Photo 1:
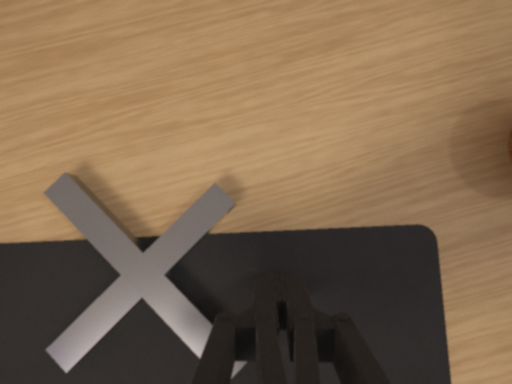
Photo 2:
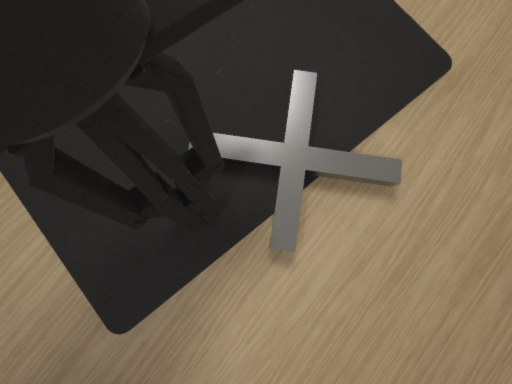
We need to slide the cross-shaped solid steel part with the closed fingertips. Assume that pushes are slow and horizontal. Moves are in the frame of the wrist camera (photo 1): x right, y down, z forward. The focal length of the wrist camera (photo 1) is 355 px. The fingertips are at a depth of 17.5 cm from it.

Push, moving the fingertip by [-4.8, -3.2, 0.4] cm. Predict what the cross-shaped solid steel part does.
It slides, and turns counterclockwise by about 20° (seen from above).
